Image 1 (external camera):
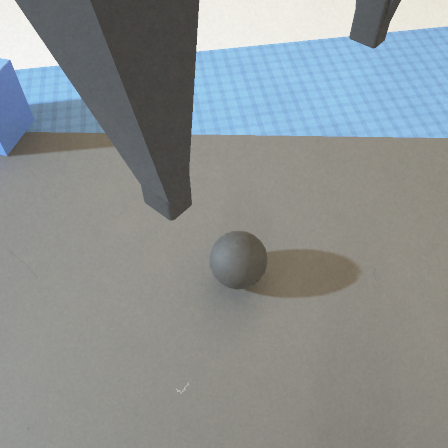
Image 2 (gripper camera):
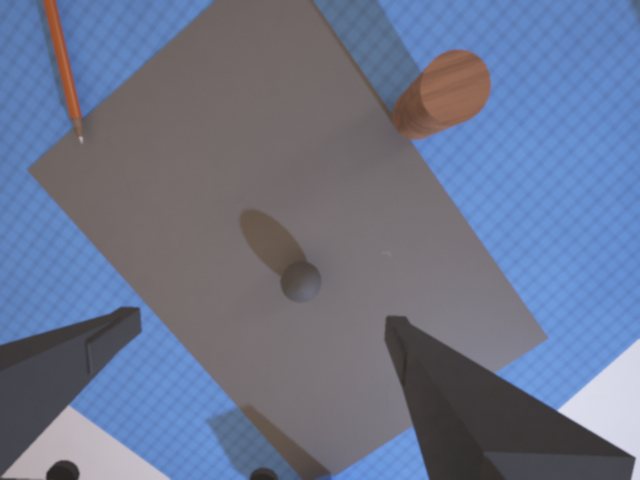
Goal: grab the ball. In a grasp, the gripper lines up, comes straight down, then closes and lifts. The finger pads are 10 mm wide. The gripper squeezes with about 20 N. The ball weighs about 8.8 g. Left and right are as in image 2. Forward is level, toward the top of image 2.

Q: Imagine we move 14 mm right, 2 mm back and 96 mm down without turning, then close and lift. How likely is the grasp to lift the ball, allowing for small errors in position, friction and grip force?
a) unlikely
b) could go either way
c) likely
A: c

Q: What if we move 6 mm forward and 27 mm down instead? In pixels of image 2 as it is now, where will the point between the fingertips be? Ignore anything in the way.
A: [271, 291]

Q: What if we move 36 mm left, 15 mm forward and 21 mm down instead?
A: [197, 279]

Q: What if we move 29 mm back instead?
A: [264, 384]

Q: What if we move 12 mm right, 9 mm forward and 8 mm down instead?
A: [291, 299]

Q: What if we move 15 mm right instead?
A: [295, 324]

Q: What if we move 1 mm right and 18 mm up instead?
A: [256, 343]

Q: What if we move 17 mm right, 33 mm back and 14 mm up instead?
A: [299, 411]

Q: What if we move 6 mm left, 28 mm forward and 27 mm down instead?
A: [259, 249]
